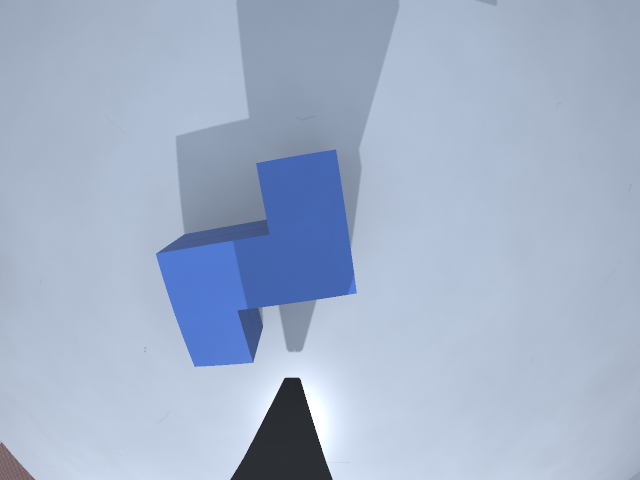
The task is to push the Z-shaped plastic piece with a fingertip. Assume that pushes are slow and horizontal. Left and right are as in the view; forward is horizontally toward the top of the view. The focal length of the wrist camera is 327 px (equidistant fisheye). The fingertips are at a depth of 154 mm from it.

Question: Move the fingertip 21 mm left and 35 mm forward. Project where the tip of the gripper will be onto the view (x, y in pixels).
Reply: [244, 321]

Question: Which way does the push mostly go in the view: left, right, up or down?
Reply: up

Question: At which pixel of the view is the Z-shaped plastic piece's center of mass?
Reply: [259, 260]

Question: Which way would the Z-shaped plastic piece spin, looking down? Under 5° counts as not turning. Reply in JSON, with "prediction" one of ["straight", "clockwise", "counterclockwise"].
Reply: {"prediction": "clockwise"}
